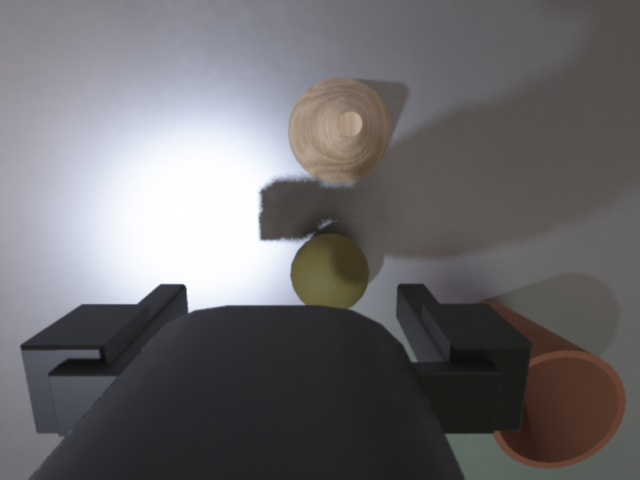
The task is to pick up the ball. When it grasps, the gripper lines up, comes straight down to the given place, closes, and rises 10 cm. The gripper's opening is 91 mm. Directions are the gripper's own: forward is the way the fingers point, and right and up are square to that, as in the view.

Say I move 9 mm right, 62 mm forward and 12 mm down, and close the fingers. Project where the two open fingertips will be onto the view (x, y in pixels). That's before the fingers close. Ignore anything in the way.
(238, 280) and (389, 280)

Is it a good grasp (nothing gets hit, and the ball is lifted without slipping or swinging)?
Yes
